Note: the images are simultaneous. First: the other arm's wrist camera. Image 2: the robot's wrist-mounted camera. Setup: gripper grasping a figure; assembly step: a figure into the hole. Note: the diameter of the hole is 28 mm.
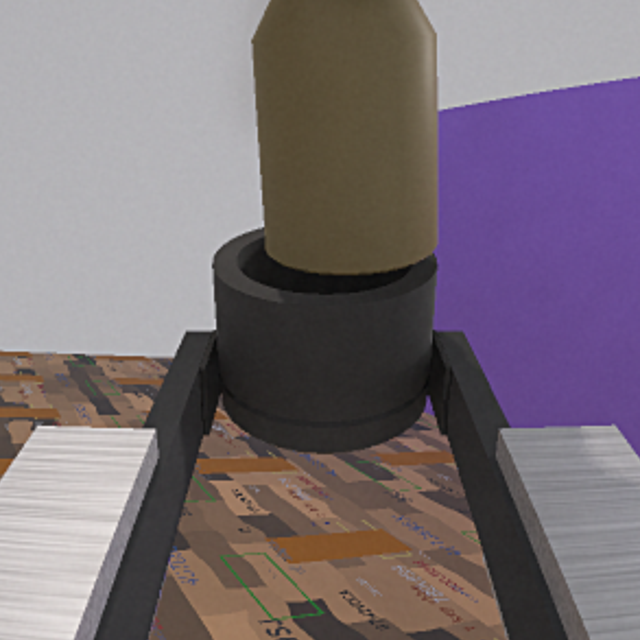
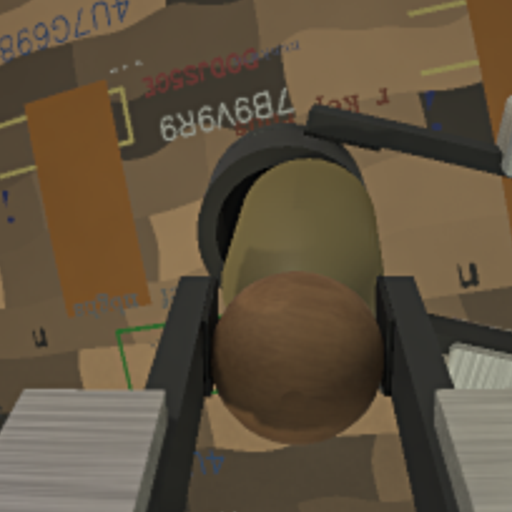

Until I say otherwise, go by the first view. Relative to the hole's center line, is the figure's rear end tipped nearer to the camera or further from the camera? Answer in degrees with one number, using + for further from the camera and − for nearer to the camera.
2
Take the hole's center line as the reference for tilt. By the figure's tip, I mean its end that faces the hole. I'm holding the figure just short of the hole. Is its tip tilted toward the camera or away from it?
Toward the camera.
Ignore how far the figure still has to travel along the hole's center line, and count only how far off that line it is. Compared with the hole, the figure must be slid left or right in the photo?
Left
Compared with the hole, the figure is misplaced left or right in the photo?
Right
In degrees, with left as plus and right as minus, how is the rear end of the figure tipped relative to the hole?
+3°
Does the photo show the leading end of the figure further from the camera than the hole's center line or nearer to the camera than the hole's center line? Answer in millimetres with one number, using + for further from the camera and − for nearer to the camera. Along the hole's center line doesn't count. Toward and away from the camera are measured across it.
-3
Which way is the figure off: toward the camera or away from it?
Toward the camera, 3 mm.
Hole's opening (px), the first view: [324, 257]
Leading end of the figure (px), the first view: [351, 245]
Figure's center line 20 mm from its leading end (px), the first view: [347, 114]
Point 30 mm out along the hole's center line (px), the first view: [325, 67]
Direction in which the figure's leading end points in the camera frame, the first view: [0.05, 0.91, 0.42]
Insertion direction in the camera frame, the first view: [0.00, 0.89, 0.45]
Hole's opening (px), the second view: [286, 234]
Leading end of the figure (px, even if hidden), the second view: [308, 223]
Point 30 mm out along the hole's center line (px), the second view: [286, 289]
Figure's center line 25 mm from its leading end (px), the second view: [304, 272]
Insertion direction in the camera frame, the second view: [0.00, -0.36, 0.93]
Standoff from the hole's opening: 3 mm
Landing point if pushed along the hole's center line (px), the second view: [307, 218]
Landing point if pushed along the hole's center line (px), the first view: [351, 265]
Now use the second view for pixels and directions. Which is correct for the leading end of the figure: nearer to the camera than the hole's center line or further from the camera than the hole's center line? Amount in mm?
3 mm nearer
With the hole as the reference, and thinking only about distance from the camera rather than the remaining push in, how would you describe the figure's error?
Closer to the camera than the target
